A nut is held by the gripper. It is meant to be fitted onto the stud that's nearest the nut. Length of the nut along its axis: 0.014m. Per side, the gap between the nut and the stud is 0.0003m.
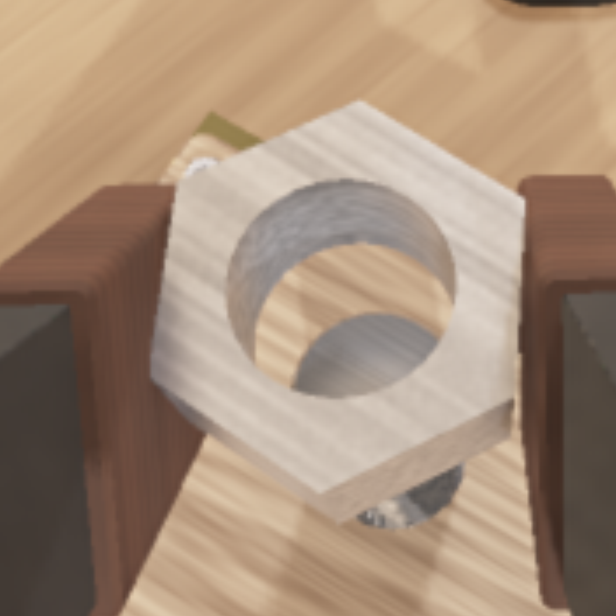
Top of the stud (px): (375, 391)
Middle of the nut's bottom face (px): (357, 339)
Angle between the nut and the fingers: 35 degrees
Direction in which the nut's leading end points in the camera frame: [0.00, 0.37, 0.93]
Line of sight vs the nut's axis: 17 degrees
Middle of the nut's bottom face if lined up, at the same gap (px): (364, 351)
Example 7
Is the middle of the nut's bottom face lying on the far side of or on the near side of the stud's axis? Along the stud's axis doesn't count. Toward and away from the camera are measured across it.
Far side
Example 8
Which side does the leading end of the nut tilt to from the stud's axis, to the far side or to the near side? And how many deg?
0 degrees
